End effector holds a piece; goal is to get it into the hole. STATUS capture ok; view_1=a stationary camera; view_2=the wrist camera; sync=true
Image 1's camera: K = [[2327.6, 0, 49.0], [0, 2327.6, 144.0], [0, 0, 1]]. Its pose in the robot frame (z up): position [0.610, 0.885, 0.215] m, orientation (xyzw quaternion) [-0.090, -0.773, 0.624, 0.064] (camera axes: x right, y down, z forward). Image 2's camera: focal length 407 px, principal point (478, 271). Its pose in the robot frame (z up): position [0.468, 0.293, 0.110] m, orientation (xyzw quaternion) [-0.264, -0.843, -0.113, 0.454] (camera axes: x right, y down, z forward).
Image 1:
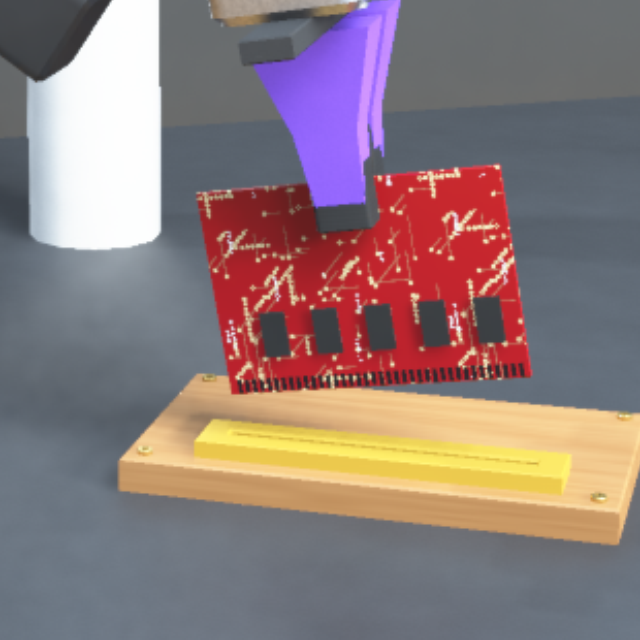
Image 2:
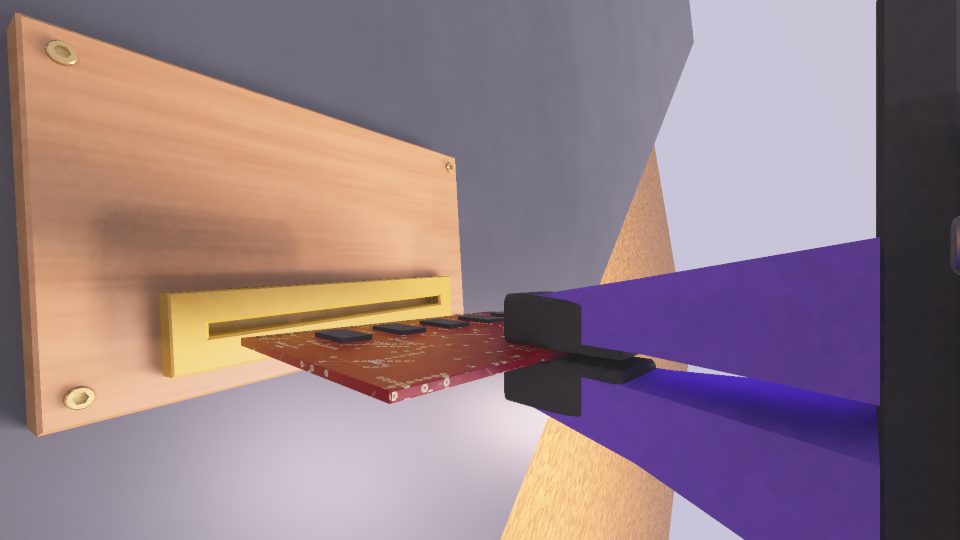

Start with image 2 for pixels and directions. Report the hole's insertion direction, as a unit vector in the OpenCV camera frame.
[-0.83, 0.05, 0.56]
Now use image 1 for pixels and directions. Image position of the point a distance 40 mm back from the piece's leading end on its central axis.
(353, 236)
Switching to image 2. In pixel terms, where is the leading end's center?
(396, 324)
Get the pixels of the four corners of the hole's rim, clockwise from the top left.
(211, 323), (438, 295), (439, 303), (212, 336)
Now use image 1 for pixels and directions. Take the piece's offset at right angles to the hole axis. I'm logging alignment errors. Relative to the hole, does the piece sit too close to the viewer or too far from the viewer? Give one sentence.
It sits too close to the viewer.
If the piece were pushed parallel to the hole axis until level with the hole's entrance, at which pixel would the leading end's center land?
(377, 450)
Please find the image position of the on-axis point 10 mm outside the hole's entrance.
(381, 409)
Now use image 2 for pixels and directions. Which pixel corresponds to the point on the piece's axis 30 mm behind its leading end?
(473, 335)
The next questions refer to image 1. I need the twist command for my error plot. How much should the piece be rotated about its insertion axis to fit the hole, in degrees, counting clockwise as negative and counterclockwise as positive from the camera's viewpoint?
1.9°
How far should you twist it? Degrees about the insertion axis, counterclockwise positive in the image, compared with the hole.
+1.9
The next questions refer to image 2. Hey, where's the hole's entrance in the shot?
(355, 310)
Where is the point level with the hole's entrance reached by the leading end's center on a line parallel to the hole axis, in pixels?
(355, 322)
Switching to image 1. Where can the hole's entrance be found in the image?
(380, 446)
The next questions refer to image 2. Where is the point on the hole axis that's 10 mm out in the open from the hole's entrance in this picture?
(377, 310)
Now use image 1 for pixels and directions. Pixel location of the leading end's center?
(378, 385)
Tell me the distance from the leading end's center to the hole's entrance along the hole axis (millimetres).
18 mm
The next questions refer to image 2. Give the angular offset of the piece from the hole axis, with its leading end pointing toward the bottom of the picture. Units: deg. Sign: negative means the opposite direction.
-3.8
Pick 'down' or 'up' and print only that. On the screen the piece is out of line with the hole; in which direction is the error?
down
